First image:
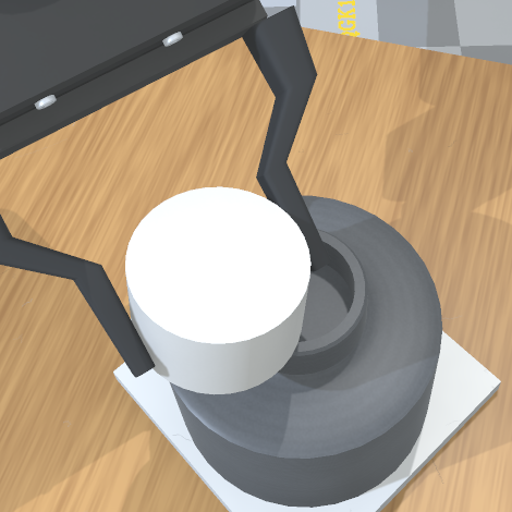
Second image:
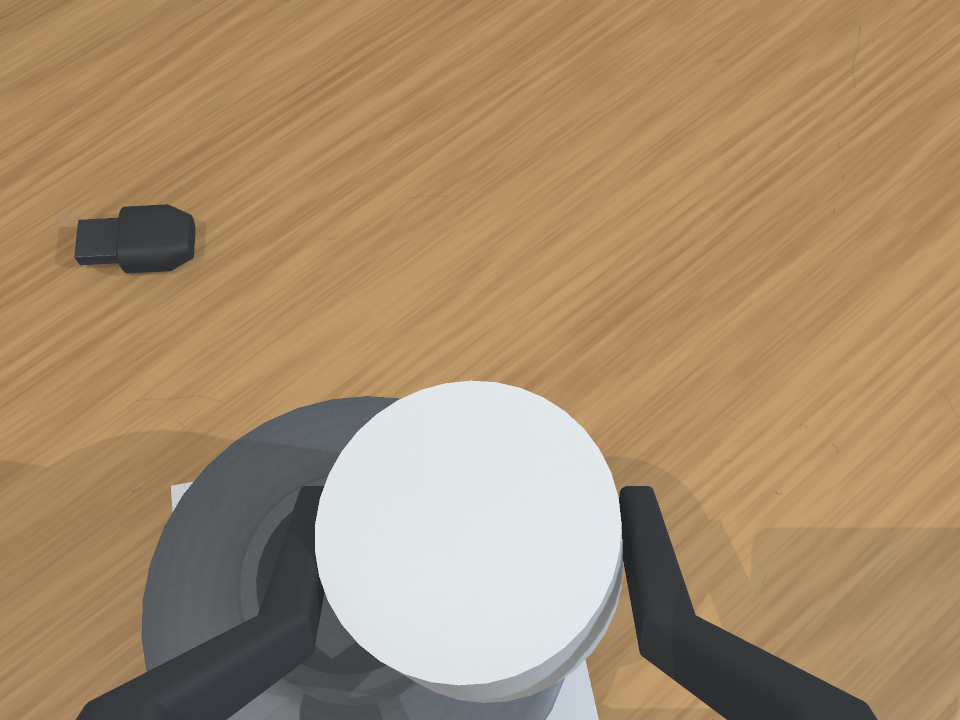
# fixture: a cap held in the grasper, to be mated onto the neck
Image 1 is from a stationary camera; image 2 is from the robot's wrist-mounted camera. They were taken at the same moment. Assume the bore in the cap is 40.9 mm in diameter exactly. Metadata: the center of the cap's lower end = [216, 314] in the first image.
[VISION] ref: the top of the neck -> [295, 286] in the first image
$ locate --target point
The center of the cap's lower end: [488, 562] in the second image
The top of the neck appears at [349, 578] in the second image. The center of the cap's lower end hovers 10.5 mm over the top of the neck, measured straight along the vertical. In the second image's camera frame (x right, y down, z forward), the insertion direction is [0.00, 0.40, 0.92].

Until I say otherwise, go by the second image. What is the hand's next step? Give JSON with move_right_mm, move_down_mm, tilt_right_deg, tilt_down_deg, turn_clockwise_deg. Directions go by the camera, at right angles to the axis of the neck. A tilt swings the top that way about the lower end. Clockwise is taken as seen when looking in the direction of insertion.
{"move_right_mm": -24.0, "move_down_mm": 0.3, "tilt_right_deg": 8, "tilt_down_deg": 0, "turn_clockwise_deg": 0}
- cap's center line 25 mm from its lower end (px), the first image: [218, 260]
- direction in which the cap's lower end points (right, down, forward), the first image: [-0.02, 0.67, 0.74]
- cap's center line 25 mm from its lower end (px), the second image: [465, 524]
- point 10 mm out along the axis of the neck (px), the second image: [342, 565]
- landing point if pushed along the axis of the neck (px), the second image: [487, 576]
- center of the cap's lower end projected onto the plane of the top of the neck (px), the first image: [221, 332]
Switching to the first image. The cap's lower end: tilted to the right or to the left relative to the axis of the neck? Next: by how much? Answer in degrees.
left, 7°
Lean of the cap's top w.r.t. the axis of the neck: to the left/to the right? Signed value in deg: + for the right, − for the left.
7
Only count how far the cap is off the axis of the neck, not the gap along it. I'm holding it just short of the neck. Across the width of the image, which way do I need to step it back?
To the right.
